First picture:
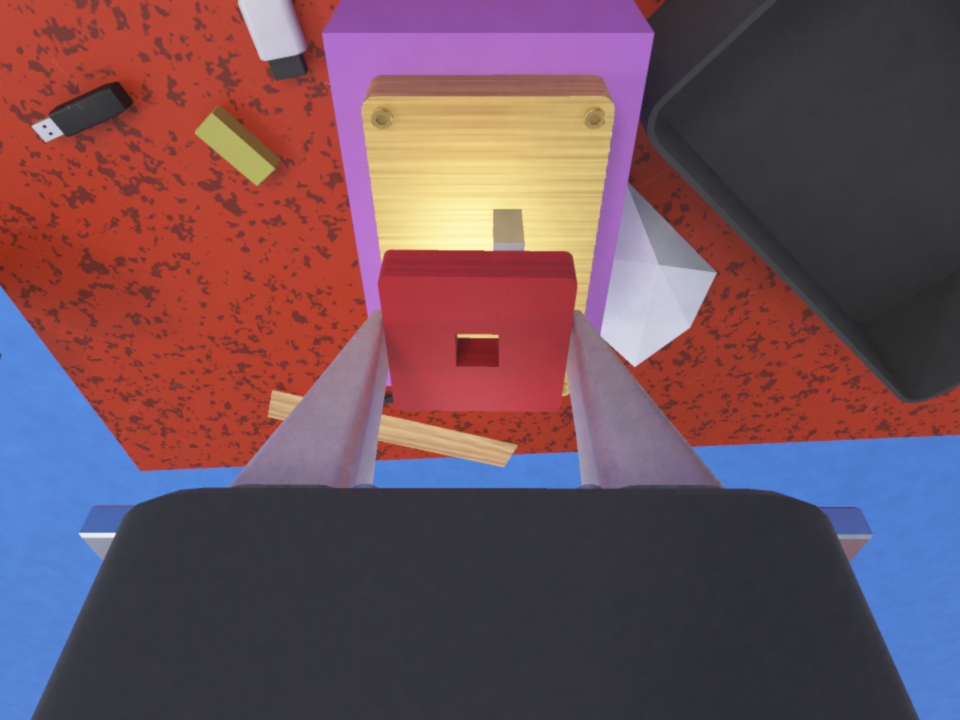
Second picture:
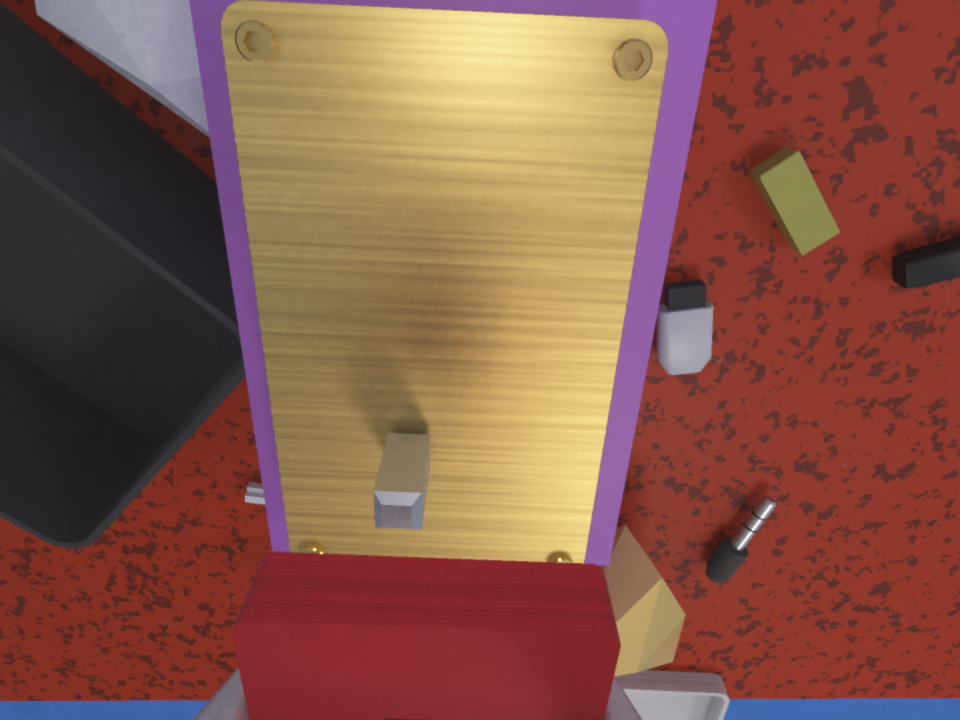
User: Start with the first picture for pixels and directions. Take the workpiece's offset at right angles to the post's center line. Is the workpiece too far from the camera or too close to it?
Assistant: Too close to the camera, by 1.6 mm.
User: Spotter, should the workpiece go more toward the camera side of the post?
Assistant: No
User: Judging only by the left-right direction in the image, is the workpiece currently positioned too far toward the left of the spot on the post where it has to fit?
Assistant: Yes
